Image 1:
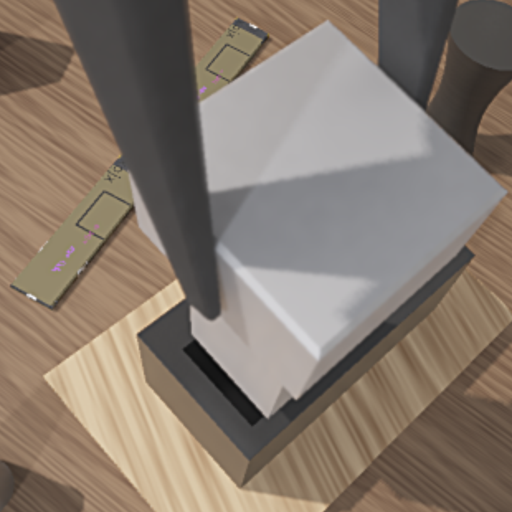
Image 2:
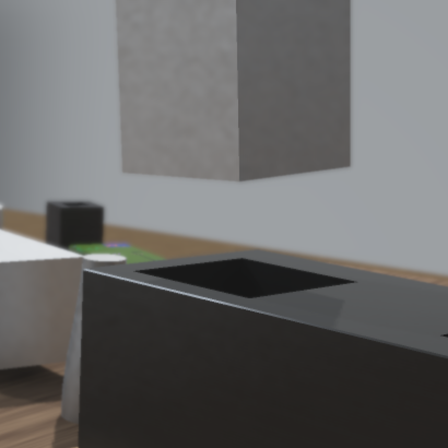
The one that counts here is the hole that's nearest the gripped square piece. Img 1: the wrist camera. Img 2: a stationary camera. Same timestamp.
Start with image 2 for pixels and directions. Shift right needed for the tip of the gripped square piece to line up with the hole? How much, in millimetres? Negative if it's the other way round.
3
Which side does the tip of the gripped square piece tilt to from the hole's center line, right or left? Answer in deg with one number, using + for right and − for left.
4.3
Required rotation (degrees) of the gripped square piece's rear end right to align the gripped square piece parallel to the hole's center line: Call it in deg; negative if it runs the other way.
4.3
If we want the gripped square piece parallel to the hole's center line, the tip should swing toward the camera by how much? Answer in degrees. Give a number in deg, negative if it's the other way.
0.0
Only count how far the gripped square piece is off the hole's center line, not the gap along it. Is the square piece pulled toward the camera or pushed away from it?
pulled
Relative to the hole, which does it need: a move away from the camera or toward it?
away
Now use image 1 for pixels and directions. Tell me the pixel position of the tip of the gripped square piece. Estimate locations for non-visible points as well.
x=272, y=339
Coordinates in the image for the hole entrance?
x=256, y=354
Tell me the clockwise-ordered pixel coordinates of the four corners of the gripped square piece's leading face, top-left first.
x=191, y=333, x=276, y=266, x=350, y=344, x=267, y=418
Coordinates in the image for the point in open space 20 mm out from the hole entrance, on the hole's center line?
x=262, y=329
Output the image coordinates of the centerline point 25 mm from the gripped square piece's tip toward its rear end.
x=281, y=308
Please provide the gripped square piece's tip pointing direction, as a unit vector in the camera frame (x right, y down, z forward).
[-0.16, 0.37, 0.91]
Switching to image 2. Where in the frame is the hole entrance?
x=245, y=276
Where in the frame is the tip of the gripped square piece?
x=236, y=170
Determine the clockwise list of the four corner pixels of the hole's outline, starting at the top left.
x=132, y=271, x=242, y=257, x=358, y=282, x=249, y=298
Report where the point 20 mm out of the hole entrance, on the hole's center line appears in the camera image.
x=251, y=172
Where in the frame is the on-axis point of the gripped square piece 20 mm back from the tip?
x=234, y=60
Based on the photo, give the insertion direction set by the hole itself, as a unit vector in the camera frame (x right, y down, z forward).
[-0.05, 0.97, 0.22]
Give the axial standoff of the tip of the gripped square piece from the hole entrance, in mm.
21
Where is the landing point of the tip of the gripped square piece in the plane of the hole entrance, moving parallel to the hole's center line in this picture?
x=230, y=278
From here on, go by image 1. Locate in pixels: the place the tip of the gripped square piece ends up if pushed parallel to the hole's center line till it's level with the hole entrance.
x=265, y=364
